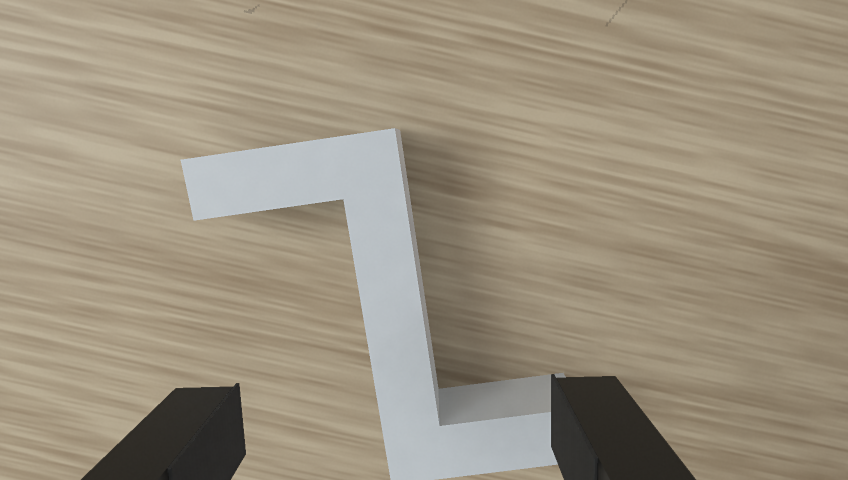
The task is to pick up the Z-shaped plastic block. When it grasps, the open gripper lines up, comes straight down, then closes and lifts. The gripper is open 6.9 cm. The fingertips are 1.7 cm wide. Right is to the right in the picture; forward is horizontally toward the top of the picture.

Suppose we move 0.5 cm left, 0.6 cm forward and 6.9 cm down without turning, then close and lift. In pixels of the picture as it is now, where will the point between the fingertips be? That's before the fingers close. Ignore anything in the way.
(393, 303)

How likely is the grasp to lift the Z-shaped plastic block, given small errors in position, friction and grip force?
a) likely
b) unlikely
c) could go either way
a
